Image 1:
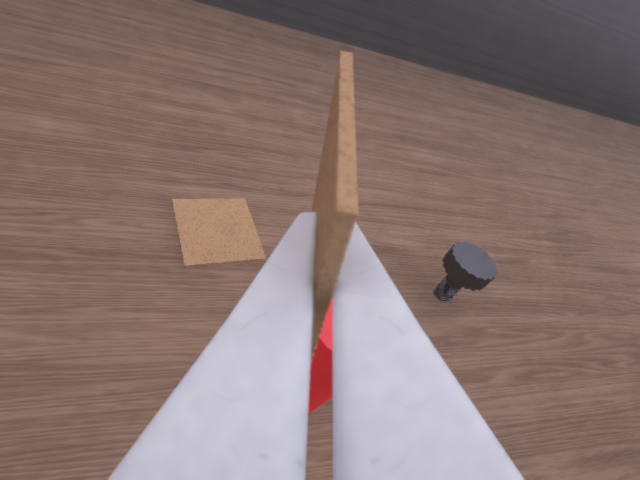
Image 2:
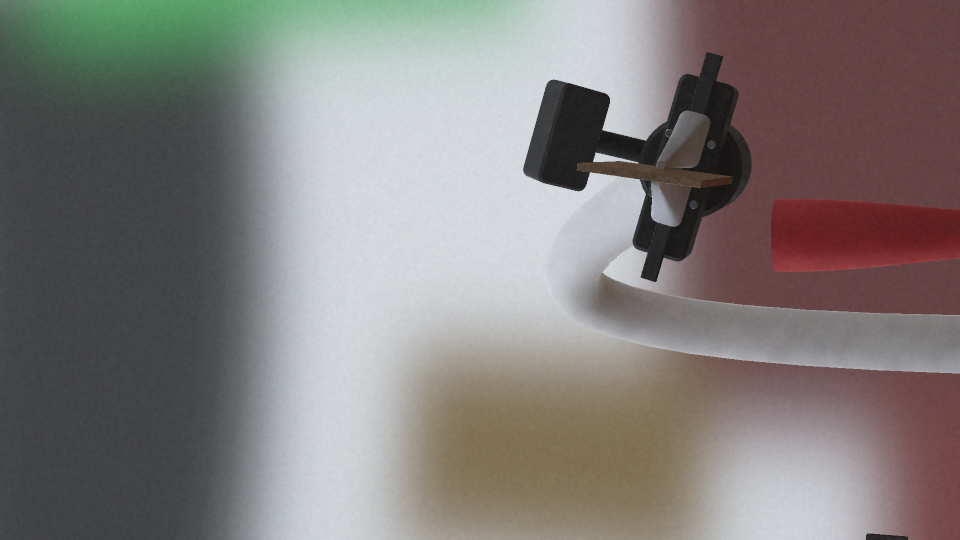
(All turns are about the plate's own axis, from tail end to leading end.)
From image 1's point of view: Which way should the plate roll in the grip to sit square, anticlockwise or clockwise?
Anticlockwise
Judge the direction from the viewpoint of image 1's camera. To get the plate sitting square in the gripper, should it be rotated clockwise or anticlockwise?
Anticlockwise
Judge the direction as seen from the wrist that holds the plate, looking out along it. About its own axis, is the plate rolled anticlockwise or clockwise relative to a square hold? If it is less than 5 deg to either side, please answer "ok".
Clockwise
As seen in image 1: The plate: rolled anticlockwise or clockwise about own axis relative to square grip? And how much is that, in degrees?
Clockwise, 8 deg
